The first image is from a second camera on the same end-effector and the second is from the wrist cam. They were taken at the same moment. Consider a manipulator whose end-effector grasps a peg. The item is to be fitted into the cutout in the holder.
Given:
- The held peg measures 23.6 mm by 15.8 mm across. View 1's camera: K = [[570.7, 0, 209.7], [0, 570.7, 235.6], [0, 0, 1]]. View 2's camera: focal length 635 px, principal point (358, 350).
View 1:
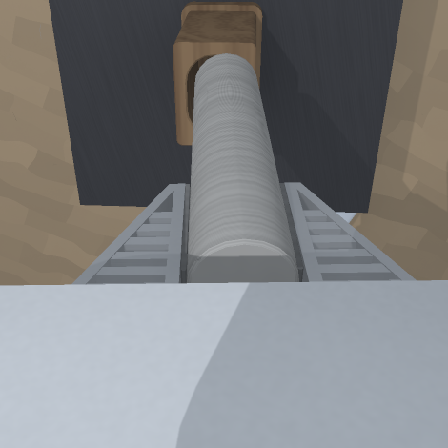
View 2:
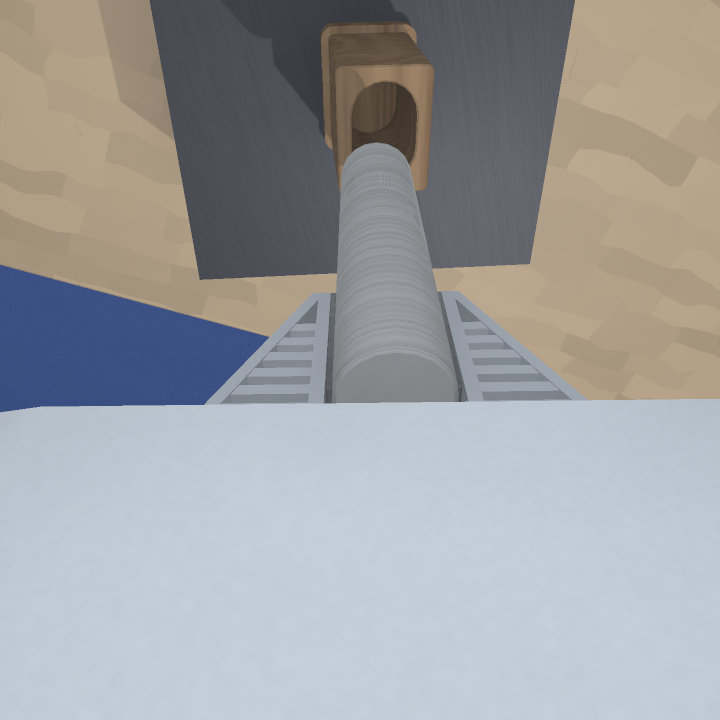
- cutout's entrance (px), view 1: (214, 97)
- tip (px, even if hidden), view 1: (225, 99)
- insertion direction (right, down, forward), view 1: [0.07, -0.55, 0.83]
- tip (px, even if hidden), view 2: (375, 193)
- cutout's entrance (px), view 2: (384, 132)
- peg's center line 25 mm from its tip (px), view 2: (379, 240)
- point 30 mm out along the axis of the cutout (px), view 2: (400, 177)
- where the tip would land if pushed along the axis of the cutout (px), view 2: (367, 161)
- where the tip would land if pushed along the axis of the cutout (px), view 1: (229, 73)
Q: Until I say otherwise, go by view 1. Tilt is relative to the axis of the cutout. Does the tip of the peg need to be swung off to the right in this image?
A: Yes.
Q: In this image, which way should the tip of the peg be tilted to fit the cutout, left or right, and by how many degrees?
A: Right, 4.5 degrees
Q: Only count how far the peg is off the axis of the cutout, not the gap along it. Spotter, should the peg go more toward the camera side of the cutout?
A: No
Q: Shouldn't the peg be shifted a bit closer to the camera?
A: No
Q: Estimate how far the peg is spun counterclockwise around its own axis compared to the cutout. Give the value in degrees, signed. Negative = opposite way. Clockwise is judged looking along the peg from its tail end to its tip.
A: 0.0
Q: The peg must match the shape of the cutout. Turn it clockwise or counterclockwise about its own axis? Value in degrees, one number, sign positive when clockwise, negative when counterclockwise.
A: 0.0
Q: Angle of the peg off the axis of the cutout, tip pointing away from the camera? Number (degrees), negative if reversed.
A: -0.9
